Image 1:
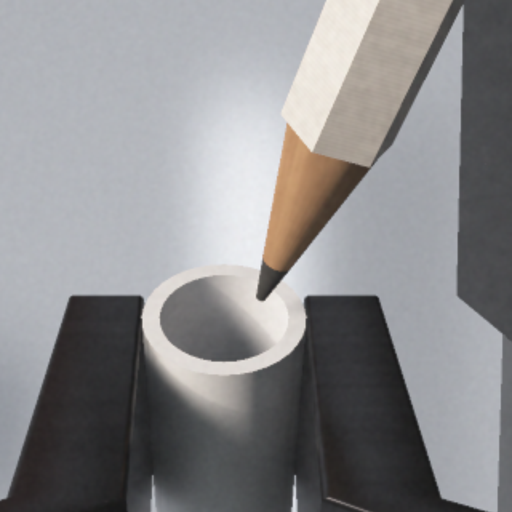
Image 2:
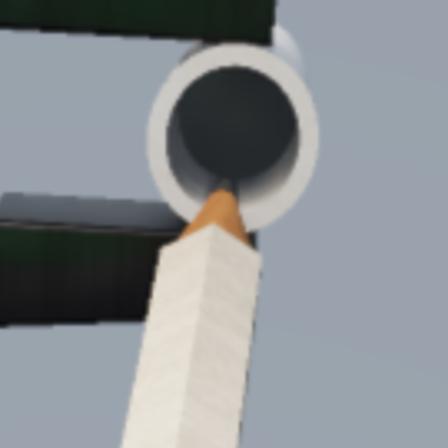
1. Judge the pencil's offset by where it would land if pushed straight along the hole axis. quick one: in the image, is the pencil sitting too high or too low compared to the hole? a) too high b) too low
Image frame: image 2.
b
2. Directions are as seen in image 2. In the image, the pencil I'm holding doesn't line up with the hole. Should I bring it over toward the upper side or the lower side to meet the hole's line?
upper
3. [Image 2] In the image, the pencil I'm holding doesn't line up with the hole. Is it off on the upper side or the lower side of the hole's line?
lower
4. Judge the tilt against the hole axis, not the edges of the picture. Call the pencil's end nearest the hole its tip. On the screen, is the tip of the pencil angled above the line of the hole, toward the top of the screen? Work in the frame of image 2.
Yes
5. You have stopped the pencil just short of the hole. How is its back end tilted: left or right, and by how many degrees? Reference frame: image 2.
Left, 2°
